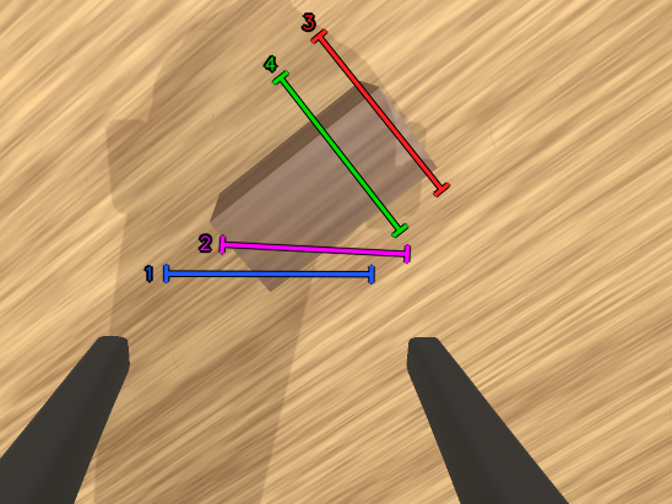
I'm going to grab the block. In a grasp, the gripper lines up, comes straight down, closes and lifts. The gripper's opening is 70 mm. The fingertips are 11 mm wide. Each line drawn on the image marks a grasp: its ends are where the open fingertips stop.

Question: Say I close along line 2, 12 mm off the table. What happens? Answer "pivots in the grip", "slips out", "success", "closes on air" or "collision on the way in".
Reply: slips out
